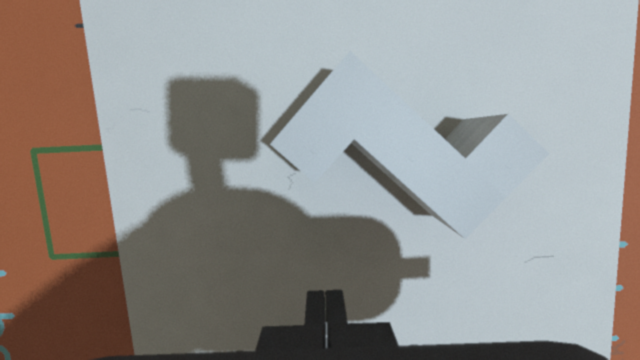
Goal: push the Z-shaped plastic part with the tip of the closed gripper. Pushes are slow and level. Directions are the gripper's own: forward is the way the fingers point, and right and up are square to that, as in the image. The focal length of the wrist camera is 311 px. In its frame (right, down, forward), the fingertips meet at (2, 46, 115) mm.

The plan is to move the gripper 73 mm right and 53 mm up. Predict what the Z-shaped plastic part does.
It slides, and turns counterclockwise by about 45° (seen from above).

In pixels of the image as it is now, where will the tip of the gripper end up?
(531, 152)

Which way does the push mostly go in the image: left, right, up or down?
right
